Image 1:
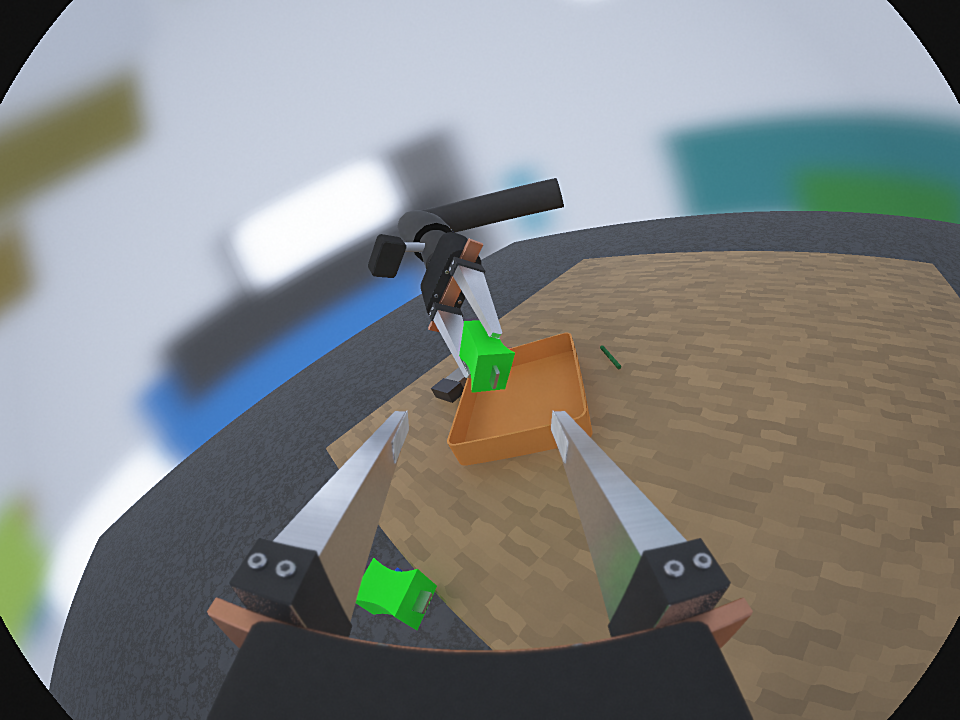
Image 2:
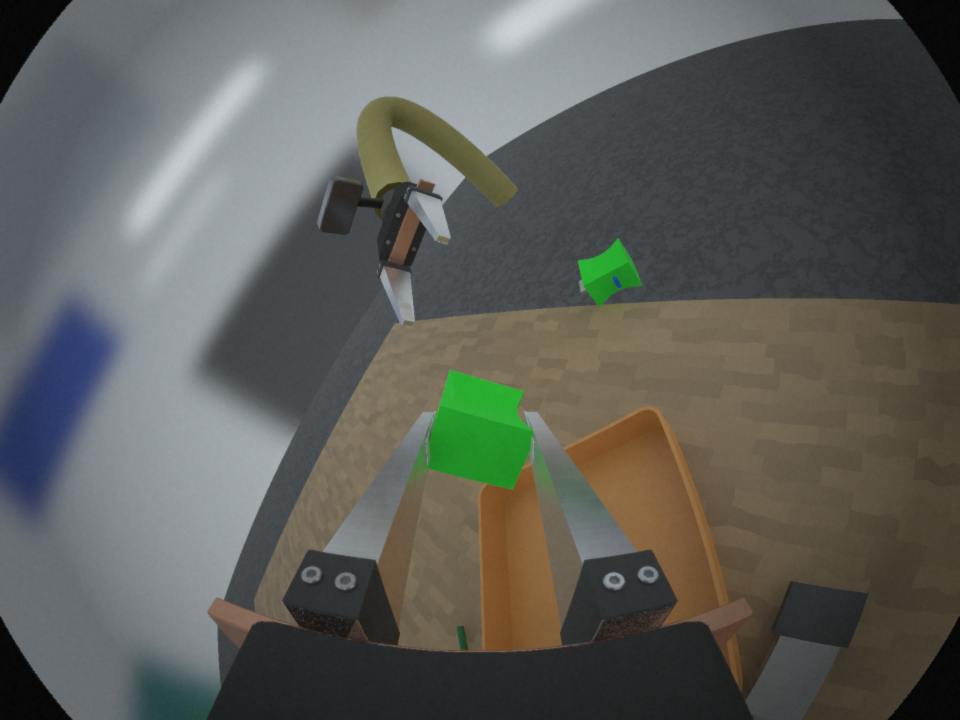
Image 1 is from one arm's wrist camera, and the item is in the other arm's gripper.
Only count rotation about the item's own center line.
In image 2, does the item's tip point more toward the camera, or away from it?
away

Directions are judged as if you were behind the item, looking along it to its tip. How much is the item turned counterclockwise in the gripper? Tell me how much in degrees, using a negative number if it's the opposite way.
-17

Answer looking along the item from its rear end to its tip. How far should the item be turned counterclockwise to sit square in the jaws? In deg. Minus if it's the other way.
17

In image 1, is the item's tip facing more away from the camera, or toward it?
toward

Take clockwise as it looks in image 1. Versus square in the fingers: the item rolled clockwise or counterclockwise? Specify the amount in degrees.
17 degrees counterclockwise
